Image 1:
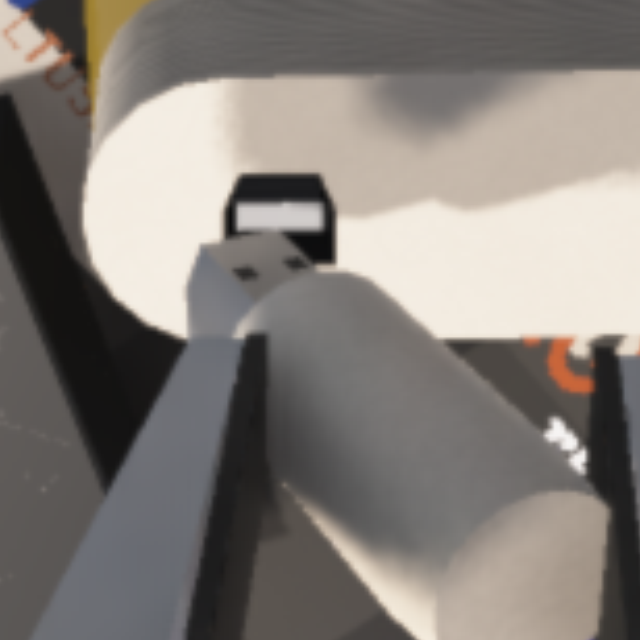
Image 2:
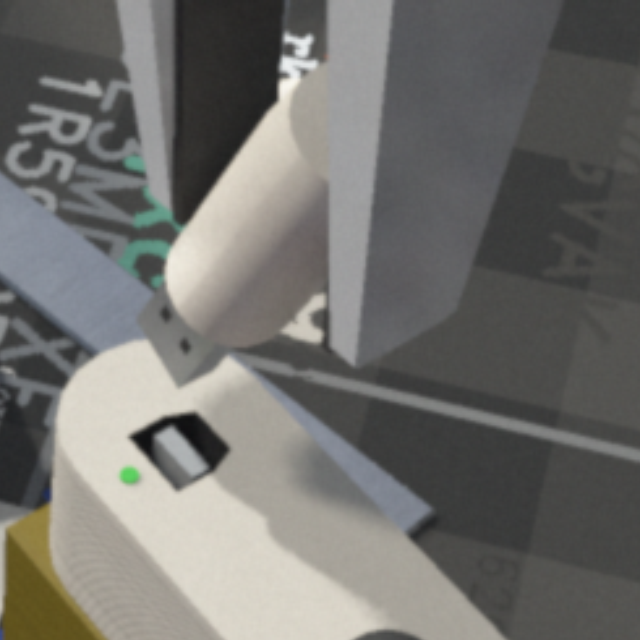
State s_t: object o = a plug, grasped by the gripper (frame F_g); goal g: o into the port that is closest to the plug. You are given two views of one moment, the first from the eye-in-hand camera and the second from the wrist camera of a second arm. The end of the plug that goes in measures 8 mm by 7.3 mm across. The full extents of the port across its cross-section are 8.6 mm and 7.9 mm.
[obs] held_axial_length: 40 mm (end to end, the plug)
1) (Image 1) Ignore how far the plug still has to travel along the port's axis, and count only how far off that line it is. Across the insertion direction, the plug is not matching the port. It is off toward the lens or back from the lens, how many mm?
Toward the lens, 1.5 mm.

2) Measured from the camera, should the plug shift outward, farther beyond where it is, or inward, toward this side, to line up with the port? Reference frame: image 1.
Outward

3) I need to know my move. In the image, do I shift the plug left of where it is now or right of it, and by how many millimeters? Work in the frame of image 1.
Right of it, 3.2 mm

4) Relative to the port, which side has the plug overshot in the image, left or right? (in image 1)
Left

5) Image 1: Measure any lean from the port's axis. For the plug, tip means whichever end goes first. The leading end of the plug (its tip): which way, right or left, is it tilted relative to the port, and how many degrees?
Left, 22°

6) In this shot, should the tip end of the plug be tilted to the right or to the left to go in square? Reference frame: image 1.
It should be tilted to the right.
